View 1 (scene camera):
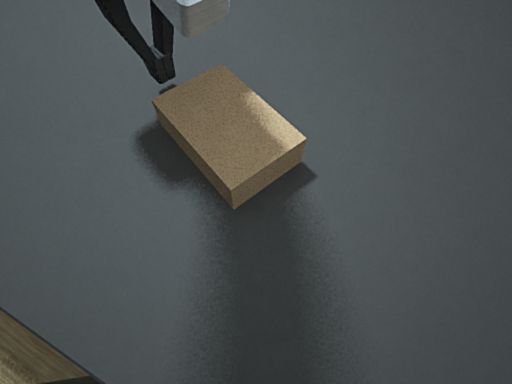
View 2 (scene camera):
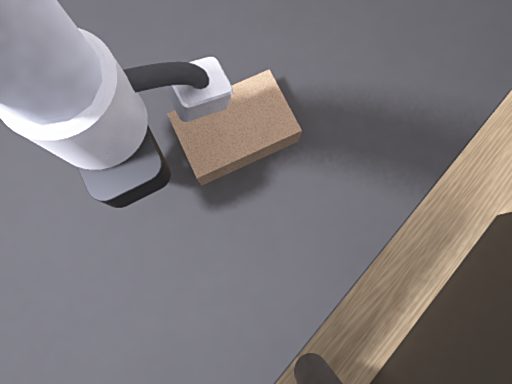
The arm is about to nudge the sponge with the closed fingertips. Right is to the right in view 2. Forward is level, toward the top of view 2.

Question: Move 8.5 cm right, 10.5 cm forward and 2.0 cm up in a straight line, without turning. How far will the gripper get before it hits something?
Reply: About 3.0 cm
